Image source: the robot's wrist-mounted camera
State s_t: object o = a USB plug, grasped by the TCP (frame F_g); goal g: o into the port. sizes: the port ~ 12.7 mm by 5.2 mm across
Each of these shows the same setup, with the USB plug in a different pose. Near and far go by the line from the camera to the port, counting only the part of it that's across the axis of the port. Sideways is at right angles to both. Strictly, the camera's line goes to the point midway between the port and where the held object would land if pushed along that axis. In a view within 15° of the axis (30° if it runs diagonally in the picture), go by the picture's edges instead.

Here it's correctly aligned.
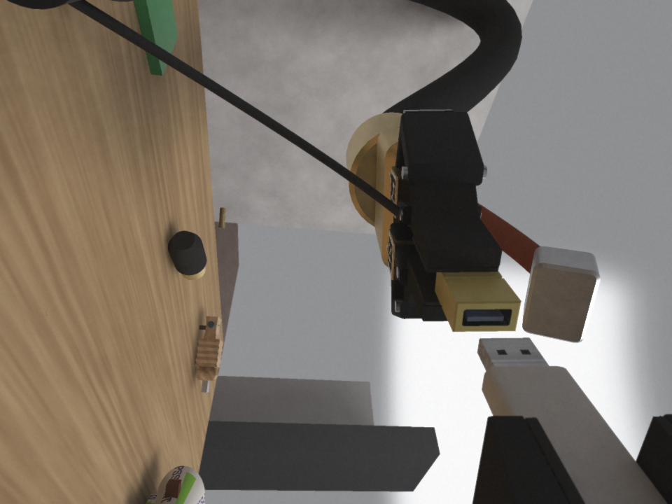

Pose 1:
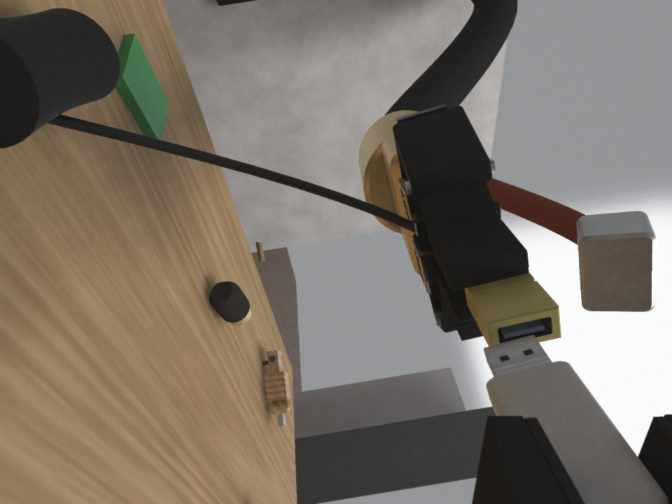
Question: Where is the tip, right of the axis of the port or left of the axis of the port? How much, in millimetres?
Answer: 5.1 mm left
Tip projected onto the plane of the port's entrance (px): (506, 341)

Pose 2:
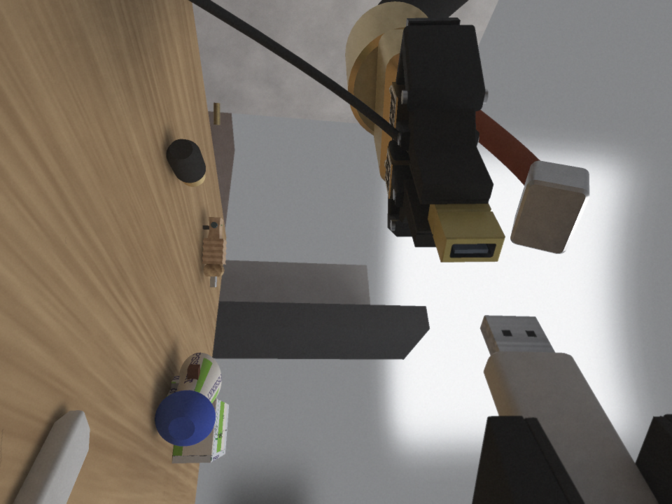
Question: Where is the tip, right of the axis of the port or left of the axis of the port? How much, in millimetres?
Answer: 1.3 mm right
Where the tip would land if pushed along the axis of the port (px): (474, 243)

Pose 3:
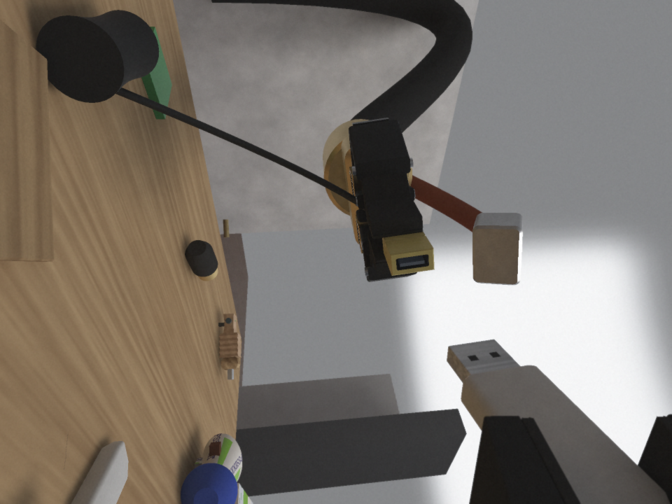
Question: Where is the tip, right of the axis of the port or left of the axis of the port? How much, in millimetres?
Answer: 3.6 mm right
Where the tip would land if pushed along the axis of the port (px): (412, 242)

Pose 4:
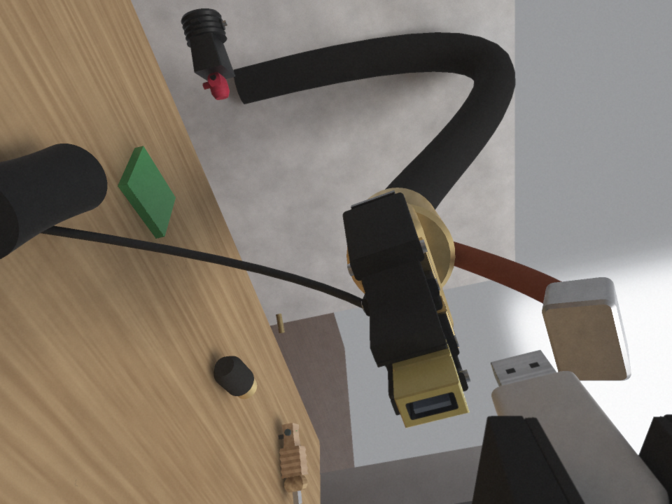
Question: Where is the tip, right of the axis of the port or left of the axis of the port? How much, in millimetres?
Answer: 23.1 mm right
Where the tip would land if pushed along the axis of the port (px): (517, 363)

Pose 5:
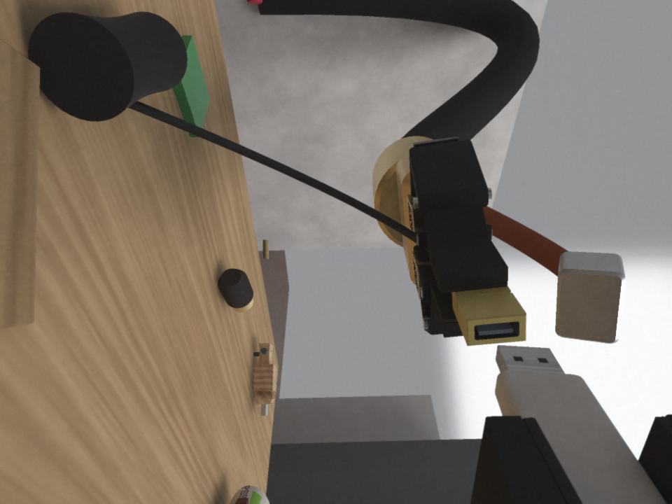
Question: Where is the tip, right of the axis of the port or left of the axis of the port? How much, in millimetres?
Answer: 2.8 mm right
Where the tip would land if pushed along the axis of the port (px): (496, 309)

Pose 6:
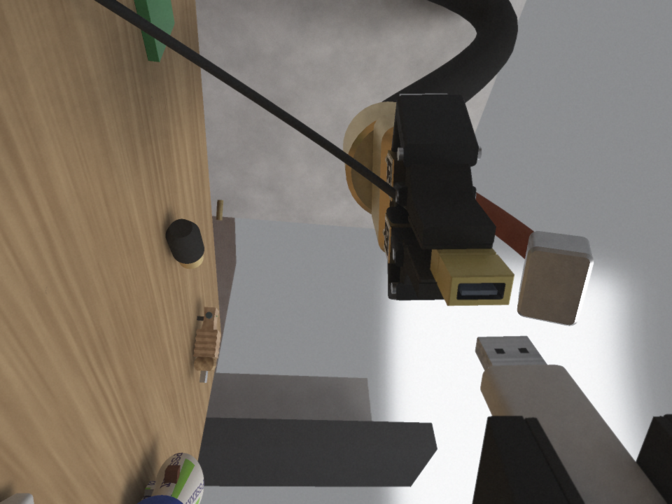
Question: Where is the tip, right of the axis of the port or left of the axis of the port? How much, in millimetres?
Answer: 2.5 mm left
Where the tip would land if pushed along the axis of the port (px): (479, 306)

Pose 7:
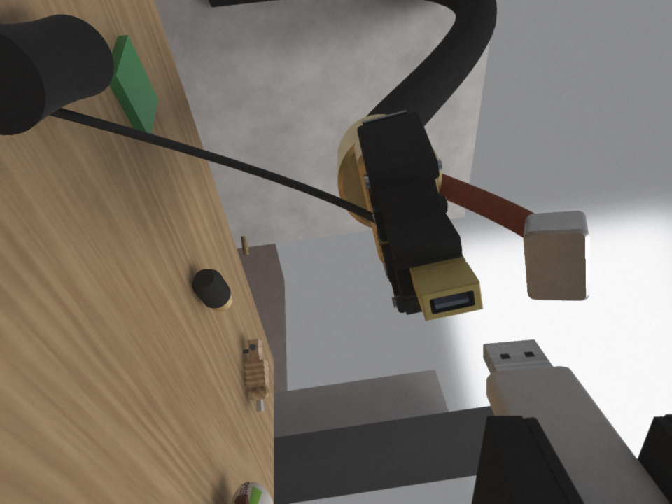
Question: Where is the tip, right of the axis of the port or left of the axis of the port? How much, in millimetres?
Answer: 6.9 mm right
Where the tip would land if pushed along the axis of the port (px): (479, 300)
